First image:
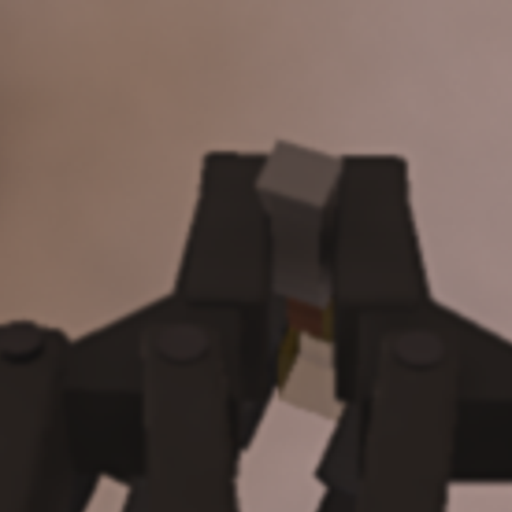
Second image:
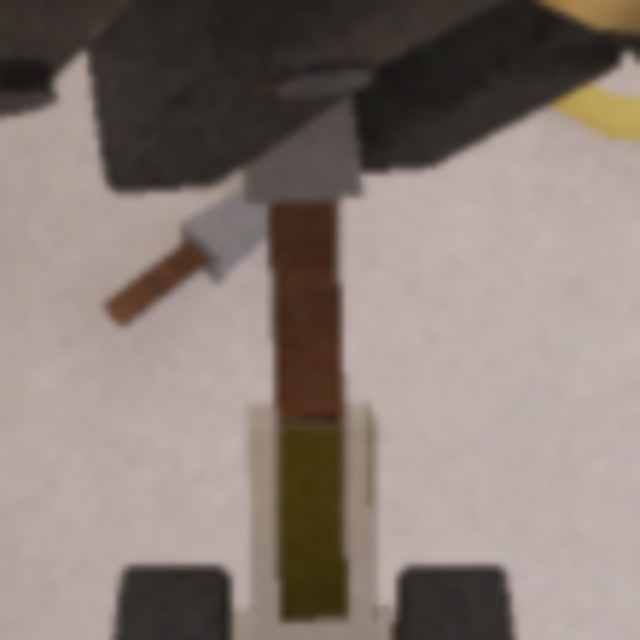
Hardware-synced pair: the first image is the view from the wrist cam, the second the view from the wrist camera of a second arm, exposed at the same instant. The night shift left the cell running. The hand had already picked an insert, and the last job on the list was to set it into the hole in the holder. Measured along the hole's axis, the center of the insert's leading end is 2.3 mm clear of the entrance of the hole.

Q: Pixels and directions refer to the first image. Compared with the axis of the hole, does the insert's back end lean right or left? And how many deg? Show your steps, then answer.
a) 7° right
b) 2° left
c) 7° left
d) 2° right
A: Tip at (308, 327)
30 mm back along its center line: (301, 210)
If it were straight, that would be at (311, 206)
The difference has a component of 9.6 px left
At about 9.47 px/mm, that's 9.6 / 9.47 = 1.0 mm
Its back end leans asin(1.0 / 30) = 2° that way, so its tip points right
Answer: b

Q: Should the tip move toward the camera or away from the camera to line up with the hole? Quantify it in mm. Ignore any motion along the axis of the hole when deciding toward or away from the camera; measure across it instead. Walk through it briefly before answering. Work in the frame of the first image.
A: The first image: tip at (308, 327), hole at (330, 290)
The second image: tip at (309, 412), hole at (310, 415)
Let g be the gap along the axis, d the offset away from the first image's camera, and s the offset to the right in the first image
s ≈ -2.6 mm
In the first image it looks -4.9 mm out along the axis: 0.46 g + 0.89 d + 0.01 s = -4.9
In the second image it looks 0.2 mm out along the axis: 0.96 g + 0.26 d + 0.1 s = 0.2
Solving: g = 2.3 mm, d = -6.7 mm
Answer: Away, 6.7 mm

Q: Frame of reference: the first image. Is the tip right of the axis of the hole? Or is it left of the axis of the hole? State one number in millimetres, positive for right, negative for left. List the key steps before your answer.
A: Tip at (308, 327), hole at (330, 290)
Gap along the axis ≈ 2.3 mm
Pushed straight in, it lands at (307, 335)
Its miss has a component of 20.7 px left
Scale that way ≈ 7.85 px/mm
Offset = 20.7 / 7.85 = 2.6 mm
Answer: -2.6
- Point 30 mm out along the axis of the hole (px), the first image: (338, 166)
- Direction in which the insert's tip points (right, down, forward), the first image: [0.00, 0.58, 0.81]
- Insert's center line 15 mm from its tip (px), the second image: (301, 177)
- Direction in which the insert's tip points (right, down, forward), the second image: [0.03, 0.95, 0.30]
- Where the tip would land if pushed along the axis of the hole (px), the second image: (310, 447)

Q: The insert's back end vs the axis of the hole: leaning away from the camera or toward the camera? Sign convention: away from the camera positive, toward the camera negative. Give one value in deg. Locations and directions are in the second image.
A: -2
